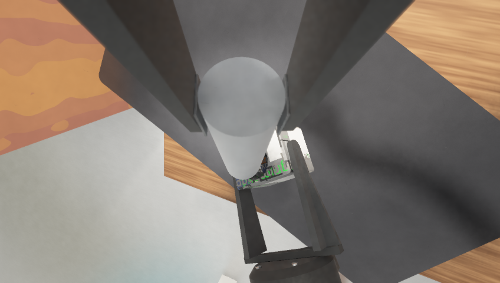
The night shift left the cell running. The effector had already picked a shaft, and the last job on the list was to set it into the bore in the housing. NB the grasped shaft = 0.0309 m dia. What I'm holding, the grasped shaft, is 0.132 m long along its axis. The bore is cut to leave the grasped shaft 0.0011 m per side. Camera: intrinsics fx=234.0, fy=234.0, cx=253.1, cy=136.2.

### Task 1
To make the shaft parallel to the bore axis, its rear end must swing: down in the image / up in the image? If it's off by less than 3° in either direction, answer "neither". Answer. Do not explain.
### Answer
Down
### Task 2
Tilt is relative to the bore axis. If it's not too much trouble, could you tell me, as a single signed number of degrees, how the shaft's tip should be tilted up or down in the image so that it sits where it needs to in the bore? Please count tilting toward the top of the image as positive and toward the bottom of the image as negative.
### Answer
+10°
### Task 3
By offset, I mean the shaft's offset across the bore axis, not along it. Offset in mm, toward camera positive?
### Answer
-3.3 mm
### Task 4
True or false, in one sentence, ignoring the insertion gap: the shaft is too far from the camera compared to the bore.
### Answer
True, it is too far from the camera.
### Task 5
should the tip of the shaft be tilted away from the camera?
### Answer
no
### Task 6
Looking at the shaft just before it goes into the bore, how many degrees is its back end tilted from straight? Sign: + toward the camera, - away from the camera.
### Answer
+39°
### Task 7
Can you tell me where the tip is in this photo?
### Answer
(242, 162)
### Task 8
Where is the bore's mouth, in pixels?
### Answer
(252, 161)
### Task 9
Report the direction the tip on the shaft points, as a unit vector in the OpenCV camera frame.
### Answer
[-0.04, 0.28, 0.96]
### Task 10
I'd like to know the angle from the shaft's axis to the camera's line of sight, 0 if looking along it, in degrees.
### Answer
10°
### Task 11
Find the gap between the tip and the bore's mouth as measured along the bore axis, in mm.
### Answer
10.1 mm
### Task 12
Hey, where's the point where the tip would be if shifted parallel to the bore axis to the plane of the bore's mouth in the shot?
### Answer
(249, 162)
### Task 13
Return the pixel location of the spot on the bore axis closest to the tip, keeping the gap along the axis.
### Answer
(245, 161)
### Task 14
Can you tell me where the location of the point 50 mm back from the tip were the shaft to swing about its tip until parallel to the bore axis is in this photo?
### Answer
(198, 161)
